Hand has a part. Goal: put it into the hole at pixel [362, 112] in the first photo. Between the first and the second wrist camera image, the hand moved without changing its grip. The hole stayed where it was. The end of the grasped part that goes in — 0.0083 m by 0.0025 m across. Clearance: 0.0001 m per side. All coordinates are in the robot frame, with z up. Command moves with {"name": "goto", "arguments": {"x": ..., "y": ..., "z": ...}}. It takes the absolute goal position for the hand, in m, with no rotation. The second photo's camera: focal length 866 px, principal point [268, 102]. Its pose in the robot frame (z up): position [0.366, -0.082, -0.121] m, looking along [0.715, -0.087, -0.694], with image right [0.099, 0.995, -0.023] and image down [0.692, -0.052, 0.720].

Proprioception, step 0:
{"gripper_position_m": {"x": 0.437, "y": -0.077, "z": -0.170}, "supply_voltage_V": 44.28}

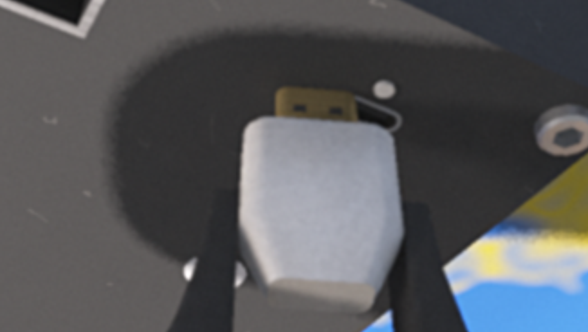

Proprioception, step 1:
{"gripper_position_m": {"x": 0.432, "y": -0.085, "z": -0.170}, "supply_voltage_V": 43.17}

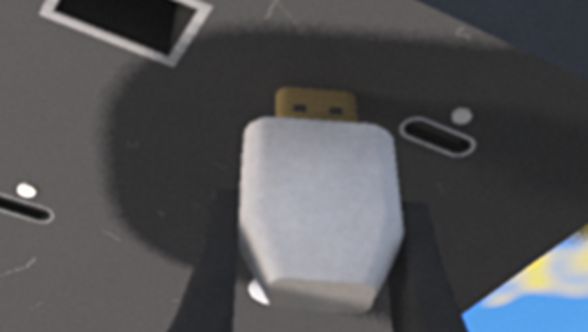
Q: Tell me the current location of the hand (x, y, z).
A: {"x": 0.432, "y": -0.085, "z": -0.170}
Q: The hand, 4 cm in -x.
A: {"name": "goto", "arguments": {"x": 0.392, "y": -0.085, "z": -0.170}}
